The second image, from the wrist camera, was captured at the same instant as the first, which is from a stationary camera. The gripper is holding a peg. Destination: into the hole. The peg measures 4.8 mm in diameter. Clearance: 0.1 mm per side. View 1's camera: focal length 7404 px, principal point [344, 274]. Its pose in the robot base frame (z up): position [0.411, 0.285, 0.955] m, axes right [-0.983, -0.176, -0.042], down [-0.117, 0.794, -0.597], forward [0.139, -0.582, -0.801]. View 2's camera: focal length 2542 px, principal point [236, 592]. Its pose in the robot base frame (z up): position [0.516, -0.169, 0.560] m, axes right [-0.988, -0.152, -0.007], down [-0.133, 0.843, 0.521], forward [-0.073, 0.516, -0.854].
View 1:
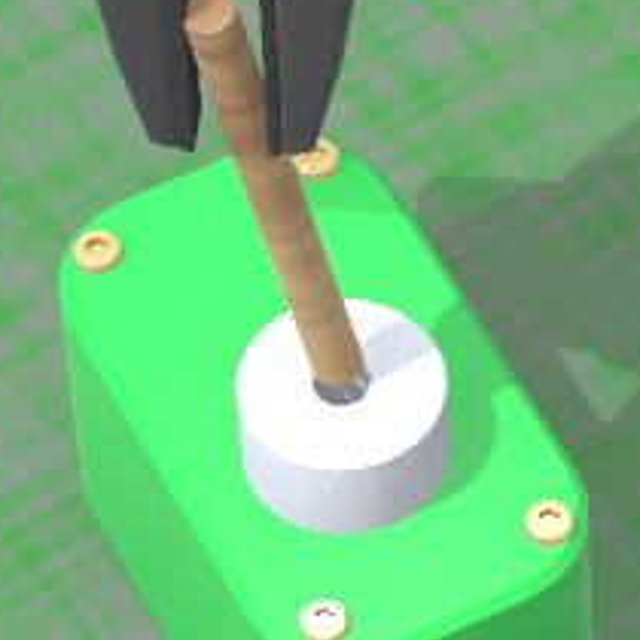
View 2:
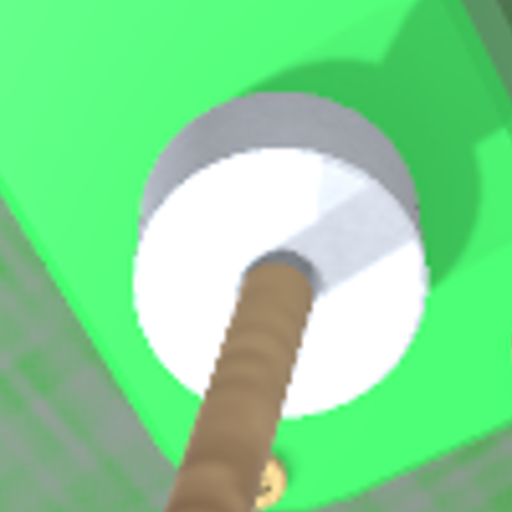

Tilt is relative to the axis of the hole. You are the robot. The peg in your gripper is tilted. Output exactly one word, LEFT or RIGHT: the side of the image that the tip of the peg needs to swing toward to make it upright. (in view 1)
LEFT

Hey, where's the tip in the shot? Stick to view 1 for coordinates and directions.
[338, 363]

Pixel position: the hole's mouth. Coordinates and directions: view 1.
[341, 381]

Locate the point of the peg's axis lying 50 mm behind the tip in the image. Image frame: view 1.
[223, 51]

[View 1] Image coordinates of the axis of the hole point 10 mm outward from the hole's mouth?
[336, 316]

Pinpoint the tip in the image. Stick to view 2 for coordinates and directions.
[276, 296]

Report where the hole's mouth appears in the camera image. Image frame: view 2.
[280, 289]

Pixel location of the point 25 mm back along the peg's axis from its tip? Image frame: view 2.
[212, 501]

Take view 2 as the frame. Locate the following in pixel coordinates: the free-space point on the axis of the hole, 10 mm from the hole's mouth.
[281, 356]

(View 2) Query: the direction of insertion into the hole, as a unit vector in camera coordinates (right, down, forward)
[0.01, -0.52, 0.85]

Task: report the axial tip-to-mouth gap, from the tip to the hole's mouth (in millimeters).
2 mm

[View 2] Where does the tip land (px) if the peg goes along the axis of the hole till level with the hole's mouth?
[276, 282]

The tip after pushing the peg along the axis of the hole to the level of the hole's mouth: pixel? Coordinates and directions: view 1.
[339, 376]

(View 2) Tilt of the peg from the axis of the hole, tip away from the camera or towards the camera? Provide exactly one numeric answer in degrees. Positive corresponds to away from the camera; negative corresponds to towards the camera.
-3

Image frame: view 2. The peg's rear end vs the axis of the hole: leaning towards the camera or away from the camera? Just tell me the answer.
away
